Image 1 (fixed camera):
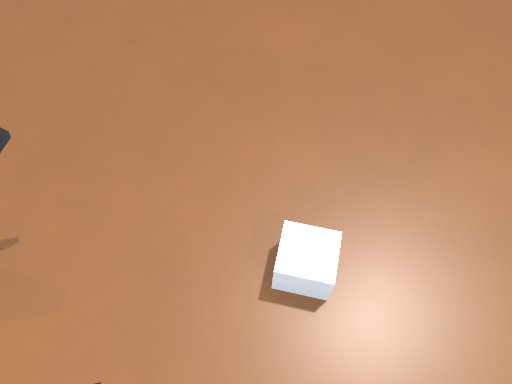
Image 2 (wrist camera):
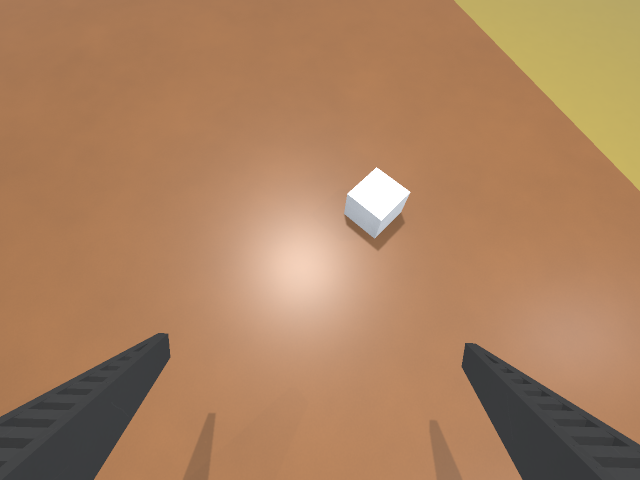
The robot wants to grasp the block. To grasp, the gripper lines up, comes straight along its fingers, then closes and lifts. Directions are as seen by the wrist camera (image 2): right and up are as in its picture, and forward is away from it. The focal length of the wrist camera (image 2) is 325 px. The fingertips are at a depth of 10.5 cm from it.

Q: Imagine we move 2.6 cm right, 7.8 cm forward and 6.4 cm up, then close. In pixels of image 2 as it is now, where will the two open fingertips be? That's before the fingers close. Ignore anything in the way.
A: (280, 186) and (449, 192)

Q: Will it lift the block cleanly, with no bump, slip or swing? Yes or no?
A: Yes

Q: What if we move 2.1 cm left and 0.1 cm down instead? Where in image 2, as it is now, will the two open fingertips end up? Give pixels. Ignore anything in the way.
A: (104, 349) and (398, 358)

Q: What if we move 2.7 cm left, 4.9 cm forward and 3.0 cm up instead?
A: (159, 249) and (360, 255)
